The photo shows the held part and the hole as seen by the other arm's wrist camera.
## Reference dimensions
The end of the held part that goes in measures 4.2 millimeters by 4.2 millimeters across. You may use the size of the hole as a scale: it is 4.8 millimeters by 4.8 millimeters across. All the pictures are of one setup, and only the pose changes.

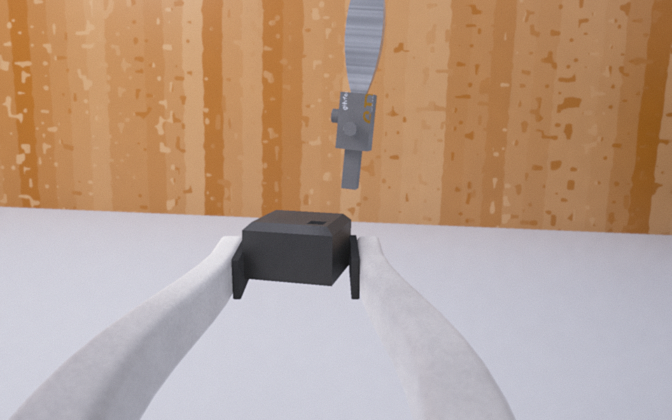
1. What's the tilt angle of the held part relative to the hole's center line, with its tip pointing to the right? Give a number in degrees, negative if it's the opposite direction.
-4
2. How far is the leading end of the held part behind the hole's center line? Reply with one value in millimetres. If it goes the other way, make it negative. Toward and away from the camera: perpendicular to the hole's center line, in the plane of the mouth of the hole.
-1.9
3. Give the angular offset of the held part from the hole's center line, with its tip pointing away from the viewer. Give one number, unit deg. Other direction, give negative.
0
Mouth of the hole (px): (316, 222)
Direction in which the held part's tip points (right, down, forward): [-0.09, 0.98, 0.17]

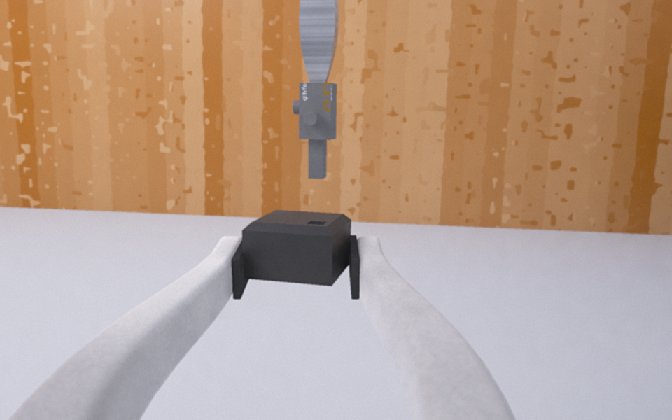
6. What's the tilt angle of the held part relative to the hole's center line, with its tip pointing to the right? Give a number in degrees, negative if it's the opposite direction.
0
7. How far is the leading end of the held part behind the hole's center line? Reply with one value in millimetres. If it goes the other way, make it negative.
0.0
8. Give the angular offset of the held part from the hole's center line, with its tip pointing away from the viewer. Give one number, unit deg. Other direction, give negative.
0
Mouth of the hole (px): (316, 222)
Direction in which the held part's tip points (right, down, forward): [-0.02, 0.99, 0.17]
